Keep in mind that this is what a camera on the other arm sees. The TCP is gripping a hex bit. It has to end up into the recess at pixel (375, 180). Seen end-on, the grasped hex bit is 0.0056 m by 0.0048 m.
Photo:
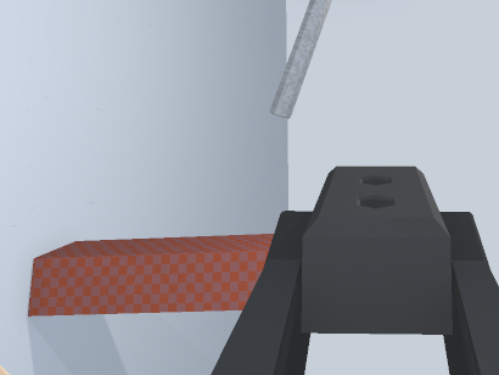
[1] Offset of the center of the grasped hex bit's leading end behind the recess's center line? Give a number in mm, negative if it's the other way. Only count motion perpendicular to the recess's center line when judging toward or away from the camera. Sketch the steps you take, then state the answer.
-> Tip at (279, 115), recess at (375, 180)
Gap along the axis ≈ 10.6 mm
Pushed straight in, it lands at (278, 158)
Its miss has a component of 23.6 px away from the viewer
Scale that way ≈ 1.09 px/mm
Offset = 23.6 / 1.09 = 21.7 mm
Answer: 21.7
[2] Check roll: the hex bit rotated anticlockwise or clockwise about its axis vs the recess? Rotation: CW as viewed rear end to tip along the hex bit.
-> clockwise
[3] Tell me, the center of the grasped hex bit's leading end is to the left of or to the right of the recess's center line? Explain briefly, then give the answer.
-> Tip at (279, 115), recess at (375, 180)
Gap along the axis ≈ 10.6 mm
Pushed straight in, it lands at (278, 158)
Its miss has a component of 96.1 px to the left
Scale that way ≈ 4.38 px/mm
Offset = 96.1 / 4.38 = 21.9 mm
Answer: left
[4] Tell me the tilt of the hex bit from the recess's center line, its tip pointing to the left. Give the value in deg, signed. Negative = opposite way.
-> 19
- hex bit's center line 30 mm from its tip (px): (318, 6)
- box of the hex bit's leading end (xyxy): [269, 112, 289, 119]
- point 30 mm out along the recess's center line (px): (374, 35)
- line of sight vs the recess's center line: 75 degrees
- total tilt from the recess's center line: 19 degrees
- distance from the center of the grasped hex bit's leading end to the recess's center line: 30.8 mm
